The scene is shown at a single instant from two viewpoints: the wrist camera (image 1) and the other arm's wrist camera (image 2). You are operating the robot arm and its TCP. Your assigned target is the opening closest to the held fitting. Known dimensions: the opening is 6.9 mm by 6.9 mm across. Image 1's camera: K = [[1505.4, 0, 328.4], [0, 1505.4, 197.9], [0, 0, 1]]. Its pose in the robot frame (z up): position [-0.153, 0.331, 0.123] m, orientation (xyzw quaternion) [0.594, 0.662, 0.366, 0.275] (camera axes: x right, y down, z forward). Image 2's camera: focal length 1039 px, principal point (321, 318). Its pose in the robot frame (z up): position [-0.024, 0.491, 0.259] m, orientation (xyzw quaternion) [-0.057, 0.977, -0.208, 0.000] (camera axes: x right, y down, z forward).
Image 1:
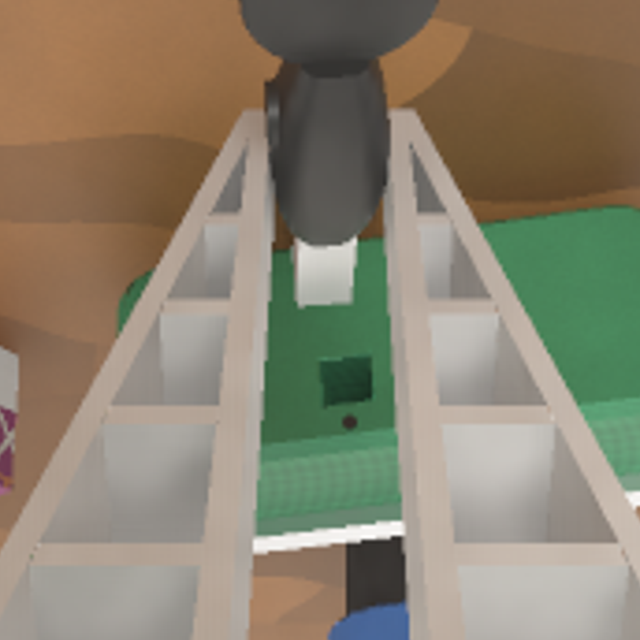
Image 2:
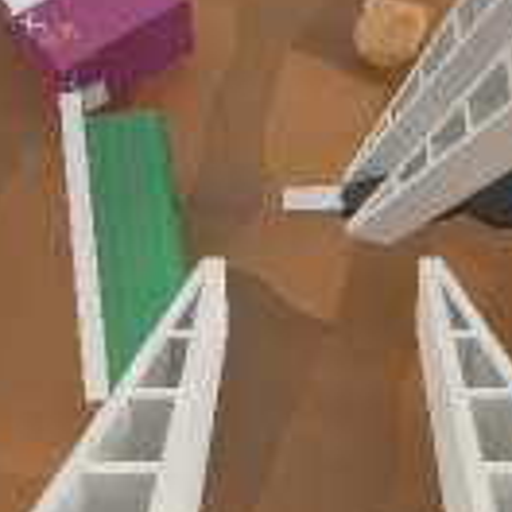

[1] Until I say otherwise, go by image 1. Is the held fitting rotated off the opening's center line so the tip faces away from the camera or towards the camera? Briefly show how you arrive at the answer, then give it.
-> If it were straight, the held fitting would be seen about 33° from end-on
It's seen about 27° from end-on
Its rear end leans 33 - 27 = 6° towards the camera, so its tip points away from the camera
Final answer: Away

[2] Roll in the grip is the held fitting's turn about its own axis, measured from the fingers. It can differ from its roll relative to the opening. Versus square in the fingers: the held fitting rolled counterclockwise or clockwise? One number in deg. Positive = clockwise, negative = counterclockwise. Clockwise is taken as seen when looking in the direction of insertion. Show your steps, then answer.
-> Across its tip, its midline runs from (294, 283) to (348, 280)
Square in the fingers, that would run from (294, 281) to (348, 282)
So it's rolled about 5° counterclockwise
Final answer: -5

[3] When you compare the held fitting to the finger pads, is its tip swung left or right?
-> Left

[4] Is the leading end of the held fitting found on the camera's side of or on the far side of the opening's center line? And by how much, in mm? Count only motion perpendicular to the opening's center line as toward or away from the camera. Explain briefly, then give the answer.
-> Image 1: tip at (321, 281), opening at (346, 379)
Image 2: tip at (283, 205), opening at (177, 221)
Let g be the gap along the axis, d the offset away from image 1's camera, and s the offset to the right in image 1
s ≈ 0.2 mm
In image 1 it looks 11.8 mm out along the axis: 0.48 g + 0.87 d = 11.8
In image 2 it looks 27.2 mm out along the axis: 1.0 g + 0.03 d - 0.01 s = 27.2
Solving: g = 27.2 mm, d = -1.5 mm
Final answer: Camera's side, 1.5 mm

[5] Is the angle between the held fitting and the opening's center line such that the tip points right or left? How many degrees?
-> Left, 8°

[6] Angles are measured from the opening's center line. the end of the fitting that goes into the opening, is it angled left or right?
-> left

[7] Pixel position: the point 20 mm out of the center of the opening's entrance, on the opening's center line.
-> (325, 302)

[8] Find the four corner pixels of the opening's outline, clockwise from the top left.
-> (319, 360), (369, 353), (373, 399), (322, 405)

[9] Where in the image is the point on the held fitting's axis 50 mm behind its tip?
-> (335, 26)

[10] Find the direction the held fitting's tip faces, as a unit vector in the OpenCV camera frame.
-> [-0.03, 0.51, 0.86]

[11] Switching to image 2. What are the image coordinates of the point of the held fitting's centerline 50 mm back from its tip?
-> (480, 196)

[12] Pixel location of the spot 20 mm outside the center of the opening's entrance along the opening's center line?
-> (255, 210)

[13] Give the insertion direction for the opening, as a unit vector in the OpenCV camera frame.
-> [-0.99, 0.15, -0.09]

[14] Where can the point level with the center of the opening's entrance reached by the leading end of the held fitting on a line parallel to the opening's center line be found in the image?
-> (177, 220)

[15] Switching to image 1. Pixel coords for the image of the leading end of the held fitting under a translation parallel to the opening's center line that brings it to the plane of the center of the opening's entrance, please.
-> (350, 389)
